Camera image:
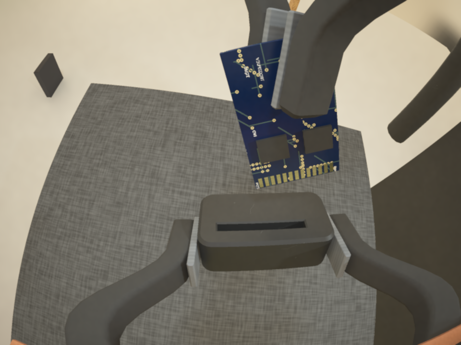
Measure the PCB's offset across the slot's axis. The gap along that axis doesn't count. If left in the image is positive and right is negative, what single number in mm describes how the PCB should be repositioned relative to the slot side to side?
+9.5 mm
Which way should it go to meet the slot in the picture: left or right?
Left
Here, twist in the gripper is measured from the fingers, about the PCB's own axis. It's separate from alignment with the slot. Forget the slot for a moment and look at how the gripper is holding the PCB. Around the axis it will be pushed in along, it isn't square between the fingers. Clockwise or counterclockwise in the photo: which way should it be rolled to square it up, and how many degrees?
counterclockwise, 23 degrees
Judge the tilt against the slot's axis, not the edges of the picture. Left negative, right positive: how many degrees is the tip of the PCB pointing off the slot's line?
14°
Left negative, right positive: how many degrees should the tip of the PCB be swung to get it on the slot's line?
-14°
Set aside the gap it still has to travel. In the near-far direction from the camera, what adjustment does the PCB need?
Move it nearer the camera.
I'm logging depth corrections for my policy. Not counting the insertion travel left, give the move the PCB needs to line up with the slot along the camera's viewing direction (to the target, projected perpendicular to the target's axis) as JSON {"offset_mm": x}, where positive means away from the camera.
{"offset_mm": -10.7}
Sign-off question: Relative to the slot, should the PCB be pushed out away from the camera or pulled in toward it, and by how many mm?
In toward the camera, 10.7 mm
